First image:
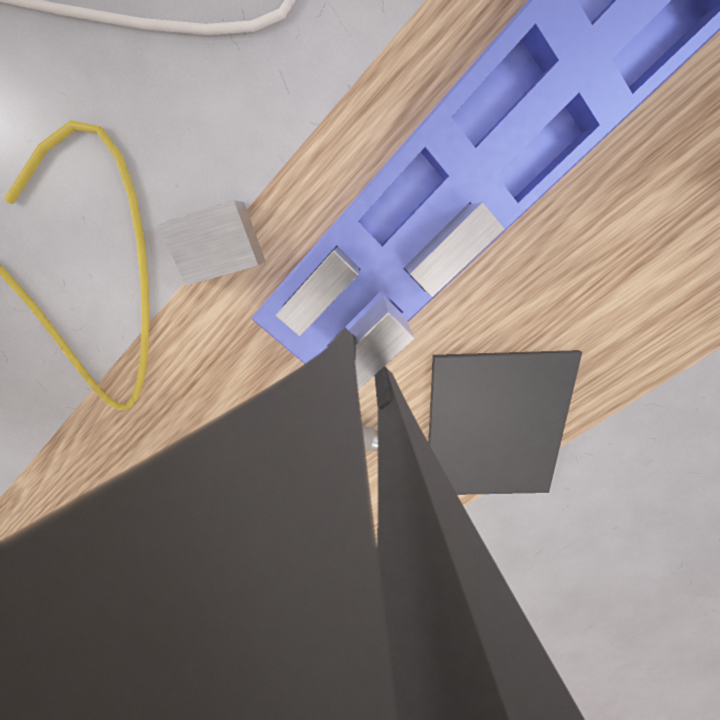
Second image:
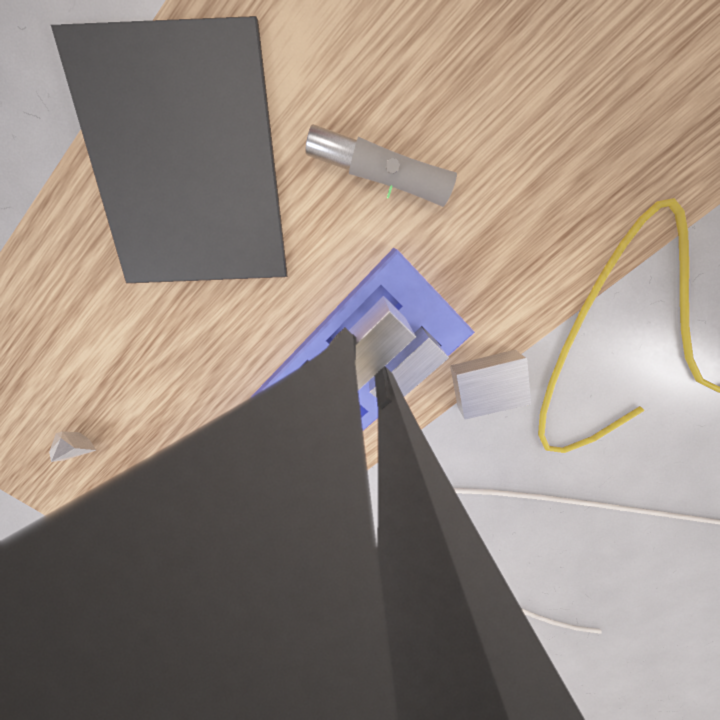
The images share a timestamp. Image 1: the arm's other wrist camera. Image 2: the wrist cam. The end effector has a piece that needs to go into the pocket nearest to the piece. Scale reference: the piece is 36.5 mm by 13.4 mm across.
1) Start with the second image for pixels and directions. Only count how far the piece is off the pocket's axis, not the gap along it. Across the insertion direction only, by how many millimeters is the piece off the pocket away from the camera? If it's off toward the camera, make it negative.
+1.6 mm
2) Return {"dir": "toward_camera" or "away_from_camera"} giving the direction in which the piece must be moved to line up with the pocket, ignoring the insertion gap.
{"dir": "toward_camera"}
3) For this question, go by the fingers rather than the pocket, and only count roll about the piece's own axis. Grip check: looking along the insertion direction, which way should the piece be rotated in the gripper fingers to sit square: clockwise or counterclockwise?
Clockwise
